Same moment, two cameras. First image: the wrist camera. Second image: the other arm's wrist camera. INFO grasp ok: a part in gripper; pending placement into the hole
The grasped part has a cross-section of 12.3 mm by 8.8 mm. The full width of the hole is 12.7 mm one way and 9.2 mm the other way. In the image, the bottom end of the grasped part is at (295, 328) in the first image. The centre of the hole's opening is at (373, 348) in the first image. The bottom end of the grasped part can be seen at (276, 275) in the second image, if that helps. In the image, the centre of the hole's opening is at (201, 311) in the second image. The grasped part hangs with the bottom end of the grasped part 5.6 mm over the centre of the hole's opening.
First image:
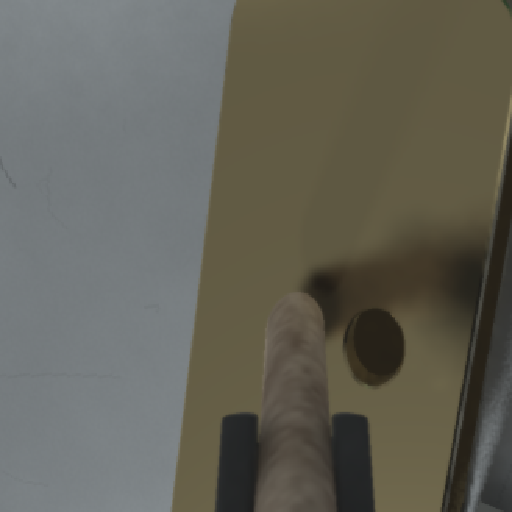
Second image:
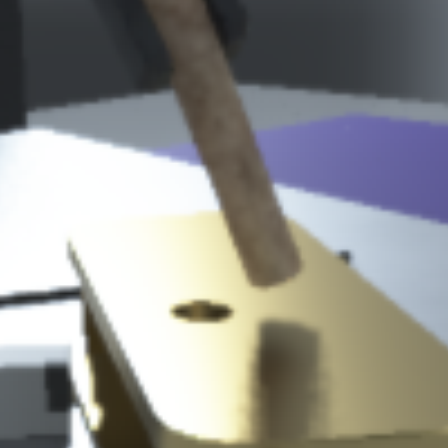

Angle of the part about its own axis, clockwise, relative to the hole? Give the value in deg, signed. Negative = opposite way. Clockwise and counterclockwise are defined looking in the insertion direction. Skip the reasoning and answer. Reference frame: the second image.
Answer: 1

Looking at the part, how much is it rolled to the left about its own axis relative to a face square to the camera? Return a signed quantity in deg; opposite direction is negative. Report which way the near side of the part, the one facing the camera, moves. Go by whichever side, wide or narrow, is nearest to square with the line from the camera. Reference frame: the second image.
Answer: -7

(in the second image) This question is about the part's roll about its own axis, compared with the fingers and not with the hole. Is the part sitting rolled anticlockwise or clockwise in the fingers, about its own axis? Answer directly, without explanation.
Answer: Clockwise

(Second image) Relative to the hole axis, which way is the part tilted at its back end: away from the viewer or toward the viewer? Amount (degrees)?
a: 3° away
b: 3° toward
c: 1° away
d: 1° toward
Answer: b

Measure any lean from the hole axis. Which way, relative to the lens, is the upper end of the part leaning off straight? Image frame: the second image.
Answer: Toward the lens

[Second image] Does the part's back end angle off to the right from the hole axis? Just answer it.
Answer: No

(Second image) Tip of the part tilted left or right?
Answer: Right
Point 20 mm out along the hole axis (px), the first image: (335, 398)
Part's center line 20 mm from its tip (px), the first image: (295, 389)
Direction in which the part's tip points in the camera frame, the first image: [0.00, -0.19, 0.98]
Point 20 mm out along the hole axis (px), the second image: (198, 184)
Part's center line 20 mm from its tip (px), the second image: (230, 156)
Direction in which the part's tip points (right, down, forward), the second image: [0.37, 0.89, 0.25]
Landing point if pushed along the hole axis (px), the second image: (276, 310)
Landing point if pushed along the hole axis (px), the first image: (306, 317)

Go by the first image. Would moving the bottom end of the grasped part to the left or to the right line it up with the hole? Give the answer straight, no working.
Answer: Right

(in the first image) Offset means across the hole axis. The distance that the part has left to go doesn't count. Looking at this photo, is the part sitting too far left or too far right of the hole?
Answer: It's sitting too far left.

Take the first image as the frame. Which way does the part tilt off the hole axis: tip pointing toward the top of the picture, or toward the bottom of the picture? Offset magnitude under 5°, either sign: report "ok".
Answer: ok

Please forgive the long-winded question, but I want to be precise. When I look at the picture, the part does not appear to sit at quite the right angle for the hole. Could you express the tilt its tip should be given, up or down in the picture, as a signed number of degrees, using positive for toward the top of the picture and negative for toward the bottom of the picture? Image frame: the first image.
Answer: -4°
